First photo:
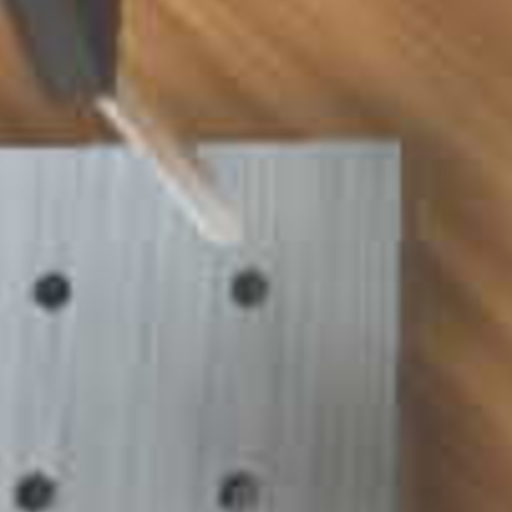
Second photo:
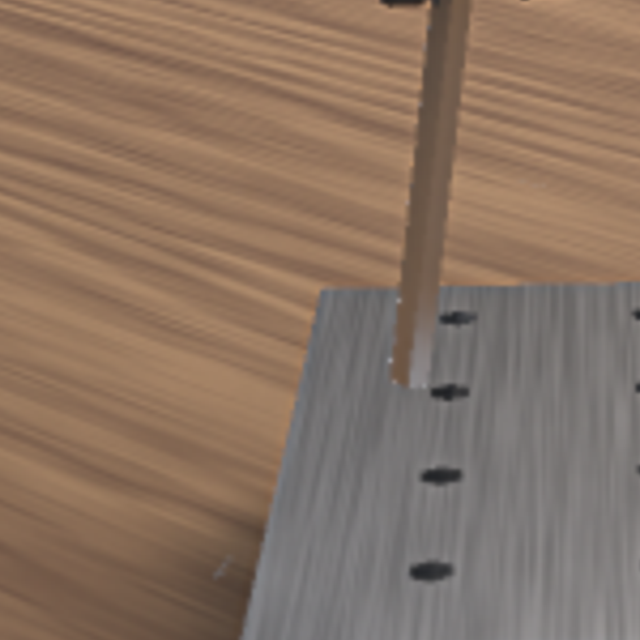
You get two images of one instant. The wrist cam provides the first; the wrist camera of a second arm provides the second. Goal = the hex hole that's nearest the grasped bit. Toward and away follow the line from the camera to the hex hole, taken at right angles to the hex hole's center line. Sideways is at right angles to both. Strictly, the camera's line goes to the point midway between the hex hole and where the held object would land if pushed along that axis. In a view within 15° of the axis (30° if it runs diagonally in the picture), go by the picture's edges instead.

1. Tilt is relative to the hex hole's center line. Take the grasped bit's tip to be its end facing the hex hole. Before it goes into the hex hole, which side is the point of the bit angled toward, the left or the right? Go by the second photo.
It's angled toward the left.
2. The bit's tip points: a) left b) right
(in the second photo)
a
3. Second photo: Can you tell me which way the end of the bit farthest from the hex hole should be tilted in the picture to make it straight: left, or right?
Left
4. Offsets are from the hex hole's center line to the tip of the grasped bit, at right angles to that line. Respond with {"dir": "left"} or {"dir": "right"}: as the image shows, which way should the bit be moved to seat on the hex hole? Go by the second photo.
{"dir": "right"}
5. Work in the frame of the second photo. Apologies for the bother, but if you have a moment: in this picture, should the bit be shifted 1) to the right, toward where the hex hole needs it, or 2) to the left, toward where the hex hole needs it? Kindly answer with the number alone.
1
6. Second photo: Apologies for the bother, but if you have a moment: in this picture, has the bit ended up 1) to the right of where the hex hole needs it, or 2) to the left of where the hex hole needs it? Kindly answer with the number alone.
2
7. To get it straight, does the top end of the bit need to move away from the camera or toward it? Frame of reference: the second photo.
Away
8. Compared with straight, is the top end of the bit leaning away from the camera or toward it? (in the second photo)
Toward
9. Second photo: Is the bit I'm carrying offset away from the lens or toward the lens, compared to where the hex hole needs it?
It's offset away from the lens.
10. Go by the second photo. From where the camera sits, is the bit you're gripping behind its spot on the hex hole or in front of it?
Behind
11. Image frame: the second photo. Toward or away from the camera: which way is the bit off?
Away from the camera
